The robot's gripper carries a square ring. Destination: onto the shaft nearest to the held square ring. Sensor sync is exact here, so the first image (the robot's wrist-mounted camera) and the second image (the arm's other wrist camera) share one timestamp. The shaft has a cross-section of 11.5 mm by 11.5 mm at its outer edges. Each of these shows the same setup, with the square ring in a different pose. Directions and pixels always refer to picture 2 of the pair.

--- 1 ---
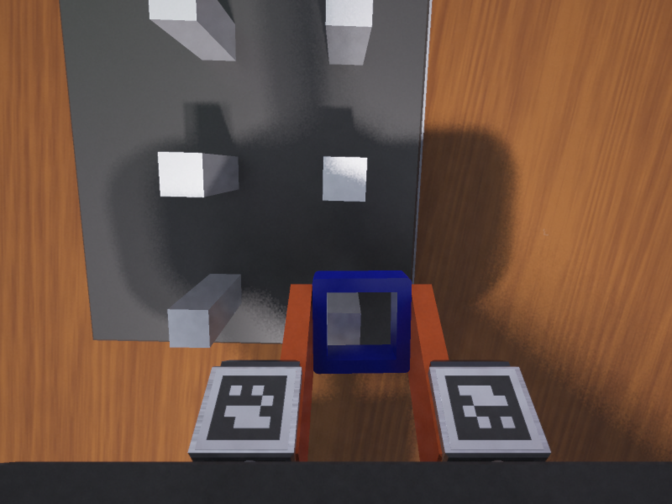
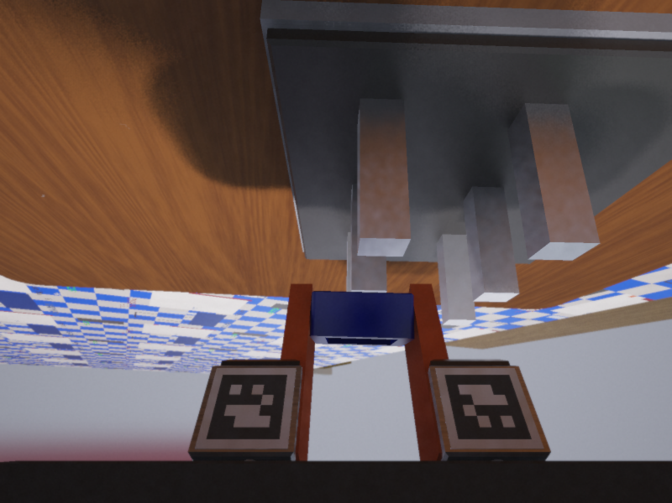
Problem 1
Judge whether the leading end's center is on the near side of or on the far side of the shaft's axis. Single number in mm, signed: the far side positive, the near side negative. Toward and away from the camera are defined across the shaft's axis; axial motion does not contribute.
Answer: 9

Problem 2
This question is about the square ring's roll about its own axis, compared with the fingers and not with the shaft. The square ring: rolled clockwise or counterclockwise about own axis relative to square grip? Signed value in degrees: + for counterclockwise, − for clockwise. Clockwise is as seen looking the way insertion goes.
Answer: 0

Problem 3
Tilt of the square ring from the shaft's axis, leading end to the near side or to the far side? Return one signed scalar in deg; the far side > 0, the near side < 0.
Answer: -4
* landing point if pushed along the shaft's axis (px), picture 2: [360, 260]

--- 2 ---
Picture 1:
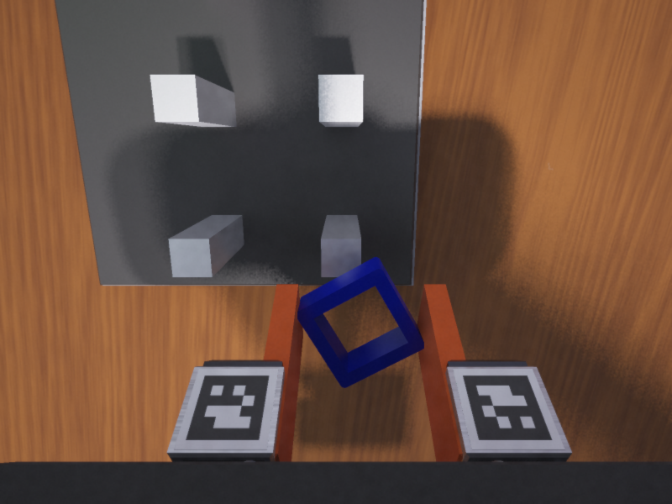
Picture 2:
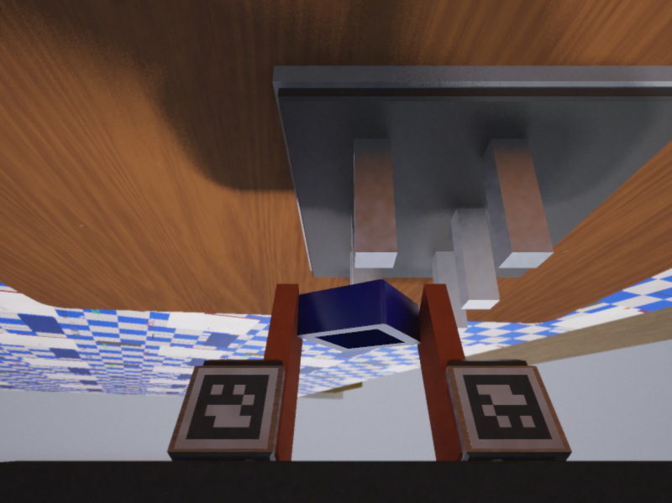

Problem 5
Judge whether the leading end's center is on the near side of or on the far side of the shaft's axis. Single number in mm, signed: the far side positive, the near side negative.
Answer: -11

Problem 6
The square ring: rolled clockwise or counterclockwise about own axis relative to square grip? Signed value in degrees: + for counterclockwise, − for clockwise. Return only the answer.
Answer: 30

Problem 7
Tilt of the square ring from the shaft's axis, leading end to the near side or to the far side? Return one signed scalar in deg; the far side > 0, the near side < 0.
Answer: 0
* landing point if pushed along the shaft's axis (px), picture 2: [359, 245]

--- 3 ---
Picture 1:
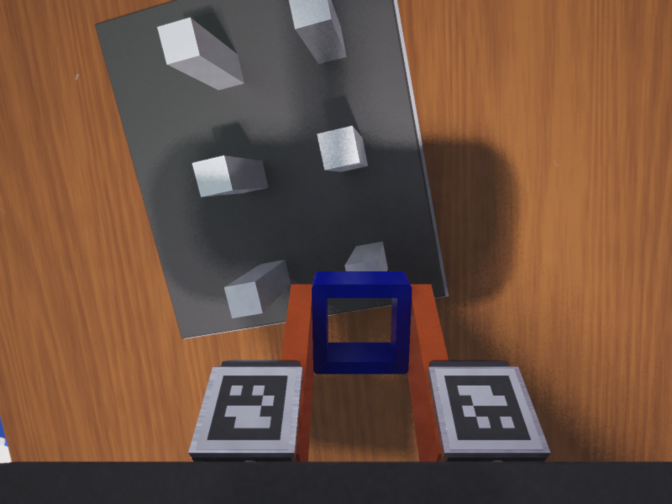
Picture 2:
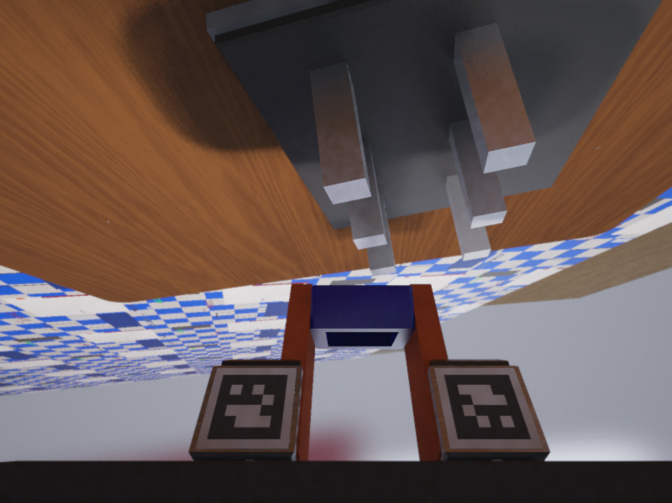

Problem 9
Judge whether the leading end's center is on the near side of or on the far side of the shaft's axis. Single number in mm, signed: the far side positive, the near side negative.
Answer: -2

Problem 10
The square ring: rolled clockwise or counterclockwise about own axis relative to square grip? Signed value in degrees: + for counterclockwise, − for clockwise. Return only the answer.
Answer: 0

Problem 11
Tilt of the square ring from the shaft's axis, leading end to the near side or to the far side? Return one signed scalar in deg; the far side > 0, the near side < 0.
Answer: 5
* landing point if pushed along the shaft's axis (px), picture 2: [344, 189]

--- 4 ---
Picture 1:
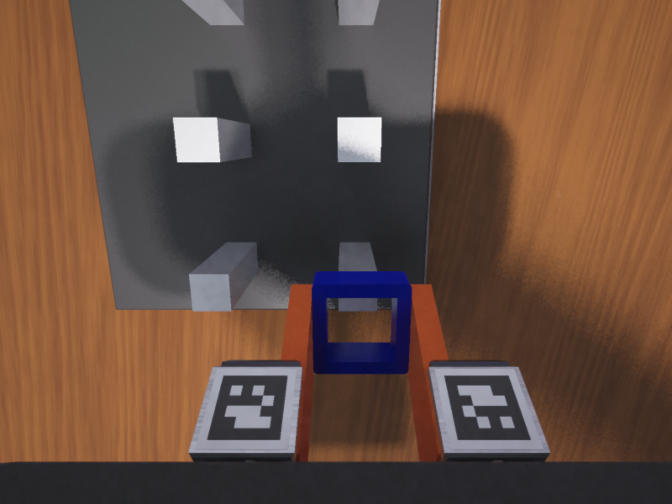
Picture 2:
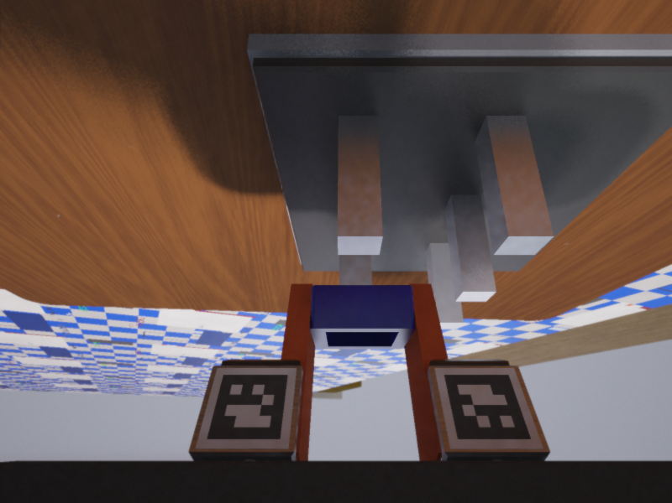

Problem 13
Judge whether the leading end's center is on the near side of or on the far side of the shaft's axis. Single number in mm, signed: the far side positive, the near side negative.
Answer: 0

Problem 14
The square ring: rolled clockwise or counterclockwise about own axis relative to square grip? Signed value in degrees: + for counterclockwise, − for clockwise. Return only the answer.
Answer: 0

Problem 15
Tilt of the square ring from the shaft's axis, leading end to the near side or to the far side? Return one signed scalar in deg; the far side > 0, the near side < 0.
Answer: 0
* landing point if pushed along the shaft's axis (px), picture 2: [359, 246]

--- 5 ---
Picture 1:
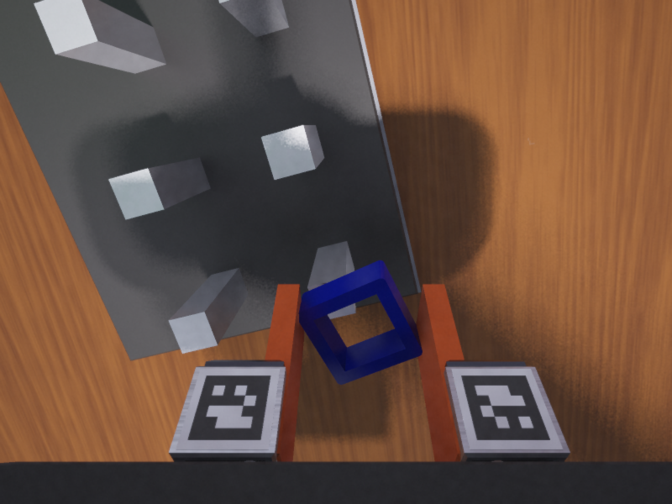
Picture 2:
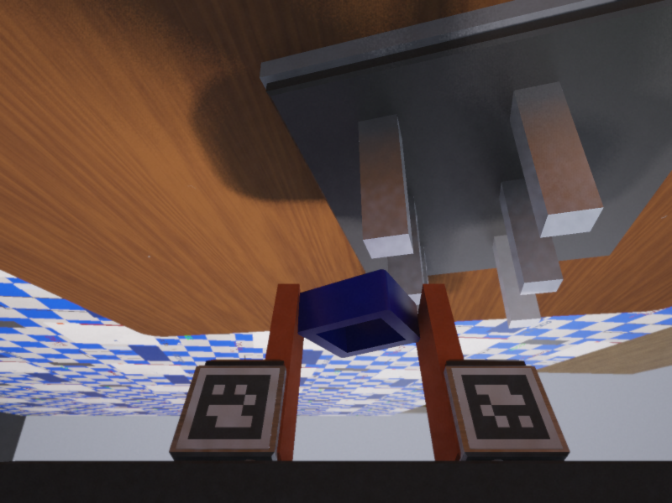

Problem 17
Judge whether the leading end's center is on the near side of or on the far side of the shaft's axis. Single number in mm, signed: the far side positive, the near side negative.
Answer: 2

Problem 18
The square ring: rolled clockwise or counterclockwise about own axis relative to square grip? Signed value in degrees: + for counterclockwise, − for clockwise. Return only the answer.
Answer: 27

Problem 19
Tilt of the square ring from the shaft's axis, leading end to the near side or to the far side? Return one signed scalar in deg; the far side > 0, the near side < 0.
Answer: 6
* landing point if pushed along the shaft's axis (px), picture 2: [357, 251]

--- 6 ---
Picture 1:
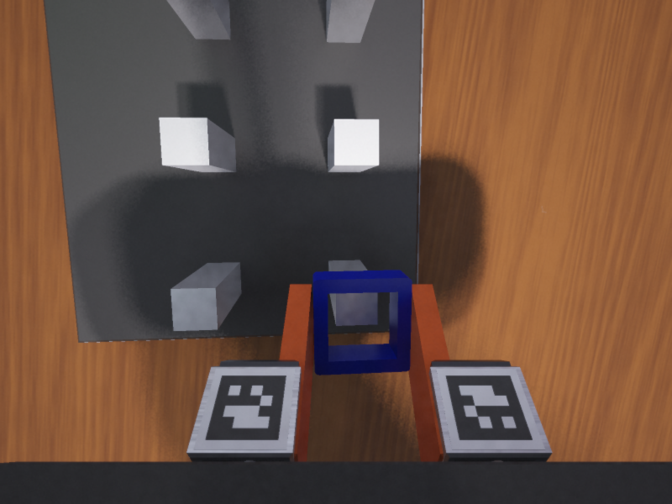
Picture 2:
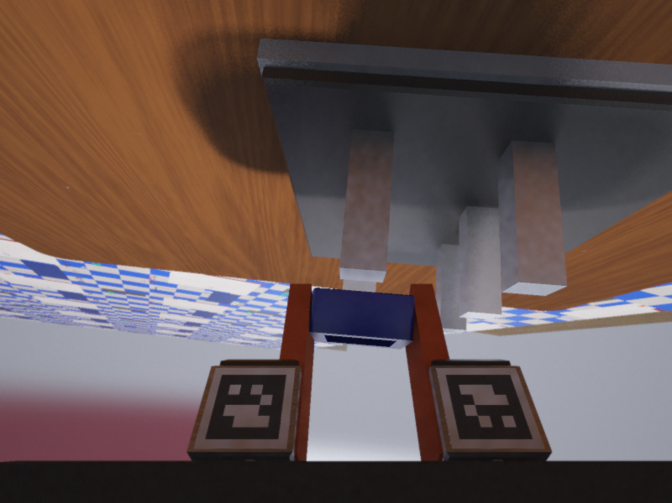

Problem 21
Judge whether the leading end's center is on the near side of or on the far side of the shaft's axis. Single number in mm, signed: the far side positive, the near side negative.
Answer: -1

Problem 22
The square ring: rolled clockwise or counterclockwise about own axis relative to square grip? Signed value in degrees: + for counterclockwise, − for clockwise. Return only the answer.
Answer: 0

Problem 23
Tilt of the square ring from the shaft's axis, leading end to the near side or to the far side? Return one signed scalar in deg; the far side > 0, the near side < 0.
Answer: 0
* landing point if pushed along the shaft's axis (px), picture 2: [364, 275]
